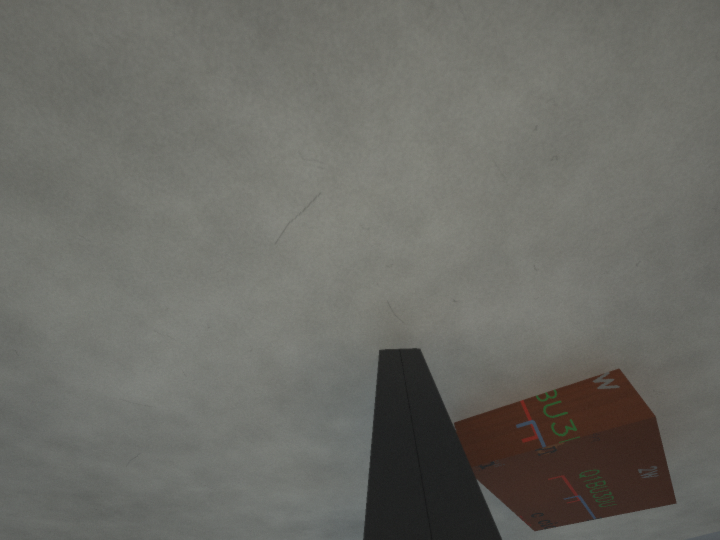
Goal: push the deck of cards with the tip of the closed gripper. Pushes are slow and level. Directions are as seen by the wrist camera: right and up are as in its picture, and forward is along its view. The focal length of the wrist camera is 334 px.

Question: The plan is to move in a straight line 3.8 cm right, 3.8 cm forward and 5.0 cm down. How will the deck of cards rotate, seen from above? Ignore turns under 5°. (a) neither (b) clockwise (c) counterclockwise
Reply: c
